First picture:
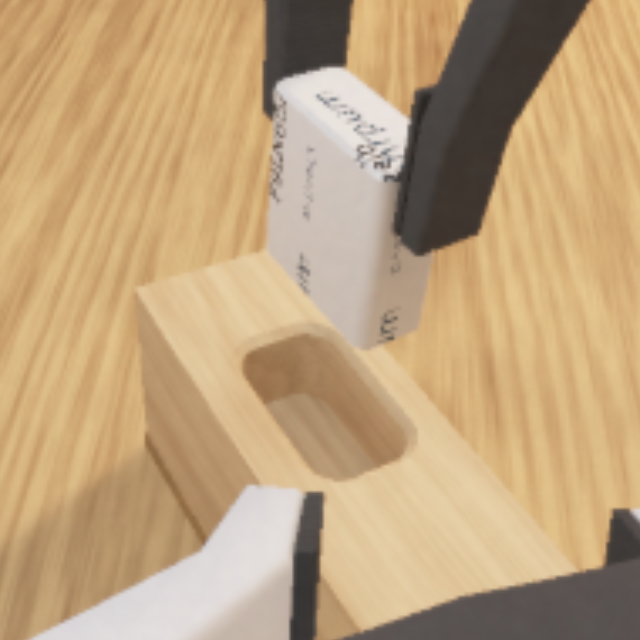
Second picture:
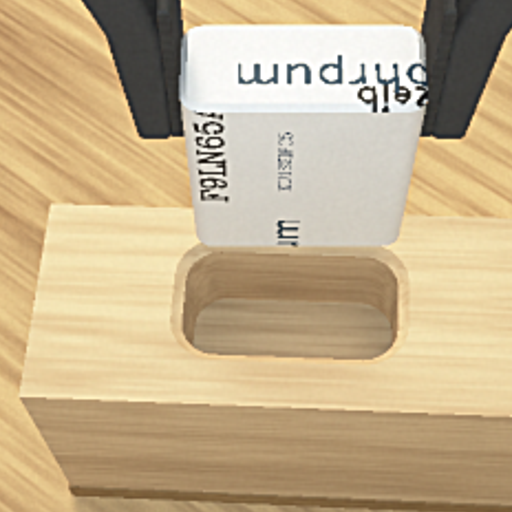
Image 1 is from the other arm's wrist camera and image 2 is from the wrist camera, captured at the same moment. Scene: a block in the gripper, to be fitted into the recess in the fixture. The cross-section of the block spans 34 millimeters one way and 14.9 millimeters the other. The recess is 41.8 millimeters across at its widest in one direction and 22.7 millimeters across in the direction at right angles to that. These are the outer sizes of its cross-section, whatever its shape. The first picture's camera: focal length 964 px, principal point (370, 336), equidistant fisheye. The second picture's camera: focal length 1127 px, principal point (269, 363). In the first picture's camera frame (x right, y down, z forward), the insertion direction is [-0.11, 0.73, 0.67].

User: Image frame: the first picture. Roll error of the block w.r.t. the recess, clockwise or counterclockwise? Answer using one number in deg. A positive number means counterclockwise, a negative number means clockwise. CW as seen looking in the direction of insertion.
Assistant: +3

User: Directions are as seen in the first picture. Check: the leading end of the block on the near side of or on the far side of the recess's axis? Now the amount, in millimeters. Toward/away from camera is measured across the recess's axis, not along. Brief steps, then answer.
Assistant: The first picture: leading end at (340, 287), recess at (322, 396)
The second picture: leading end at (297, 210), recess at (290, 299)
Let g be the gap along the axis, d the offset away from the first picture's camera, and s the offset to the right in the first picture
s ≈ 1.3 mm
In the first picture it looks 20.7 mm out along the axis: 0.69 g + 0.72 d = 20.7
In the second picture it looks 1.7 mm across the axis (right is positive): -0.78 d + 0.63 s = 1.7
Solving: g = 31.2 mm, d = -1.1 mm
Final answer: Near side, 1.1 mm
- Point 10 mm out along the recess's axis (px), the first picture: (325, 362)
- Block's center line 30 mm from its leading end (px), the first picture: (356, 155)
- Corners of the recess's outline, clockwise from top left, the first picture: (230, 350), (319, 320), (421, 444), (325, 484)
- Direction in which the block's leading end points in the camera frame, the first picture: [-0.11, 0.71, 0.70]
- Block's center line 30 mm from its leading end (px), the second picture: (302, 99)
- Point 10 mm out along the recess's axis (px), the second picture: (289, 274)
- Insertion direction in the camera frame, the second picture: [0.03, 0.43, 0.90]
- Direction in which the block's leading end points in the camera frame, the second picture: [0.00, 0.41, 0.91]
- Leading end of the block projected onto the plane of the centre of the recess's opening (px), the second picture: (298, 298)
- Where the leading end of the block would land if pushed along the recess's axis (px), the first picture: (328, 400)
